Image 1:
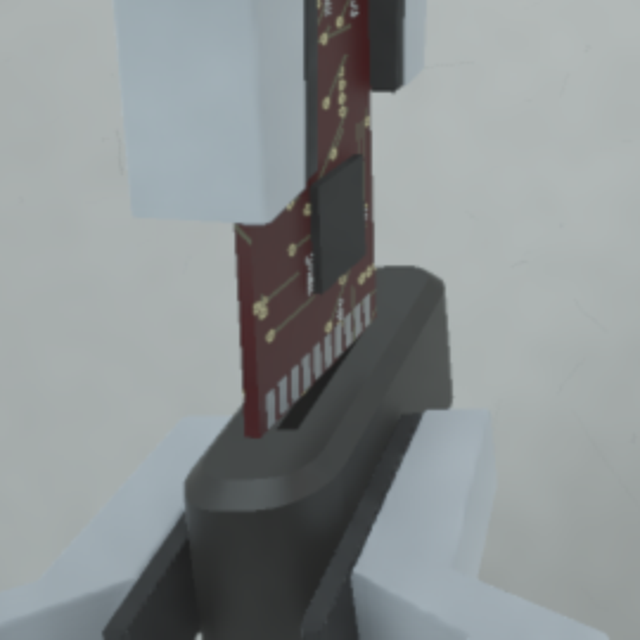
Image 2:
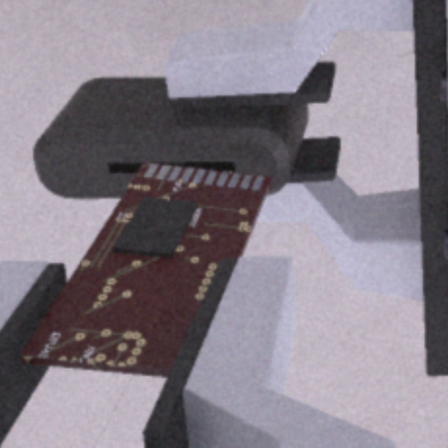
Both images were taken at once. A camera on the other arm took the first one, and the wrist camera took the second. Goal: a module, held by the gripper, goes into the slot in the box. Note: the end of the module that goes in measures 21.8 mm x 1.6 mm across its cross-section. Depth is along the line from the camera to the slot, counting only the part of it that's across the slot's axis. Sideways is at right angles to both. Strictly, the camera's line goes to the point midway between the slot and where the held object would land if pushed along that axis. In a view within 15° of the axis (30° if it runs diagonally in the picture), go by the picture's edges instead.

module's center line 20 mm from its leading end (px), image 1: (310, 195)
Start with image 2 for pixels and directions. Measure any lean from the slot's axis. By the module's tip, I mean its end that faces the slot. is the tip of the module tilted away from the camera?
yes
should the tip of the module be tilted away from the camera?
no
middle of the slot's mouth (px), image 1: (330, 366)
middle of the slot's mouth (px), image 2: (171, 167)
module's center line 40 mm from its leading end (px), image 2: (110, 363)
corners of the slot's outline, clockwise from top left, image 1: (357, 313), (375, 313), (297, 430), (275, 430)
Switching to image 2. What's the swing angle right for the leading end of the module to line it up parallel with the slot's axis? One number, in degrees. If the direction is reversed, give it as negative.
-1
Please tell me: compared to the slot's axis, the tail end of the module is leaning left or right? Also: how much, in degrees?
left, 1 deg
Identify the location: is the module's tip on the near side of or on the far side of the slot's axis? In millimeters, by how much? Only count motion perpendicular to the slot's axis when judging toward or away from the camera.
near side, 5.6 mm
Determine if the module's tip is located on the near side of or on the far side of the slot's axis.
near side
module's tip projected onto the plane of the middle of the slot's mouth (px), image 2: (215, 157)
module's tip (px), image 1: (316, 373)
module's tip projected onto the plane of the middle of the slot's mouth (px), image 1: (320, 410)
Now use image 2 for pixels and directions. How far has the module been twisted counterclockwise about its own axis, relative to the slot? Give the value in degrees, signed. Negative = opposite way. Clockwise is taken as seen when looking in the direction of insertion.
-9
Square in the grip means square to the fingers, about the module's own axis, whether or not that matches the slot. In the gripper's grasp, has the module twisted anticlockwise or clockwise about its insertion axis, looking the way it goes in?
Clockwise
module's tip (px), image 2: (208, 173)
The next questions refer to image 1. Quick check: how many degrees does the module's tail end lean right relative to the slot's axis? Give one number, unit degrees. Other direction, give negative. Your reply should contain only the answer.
+3
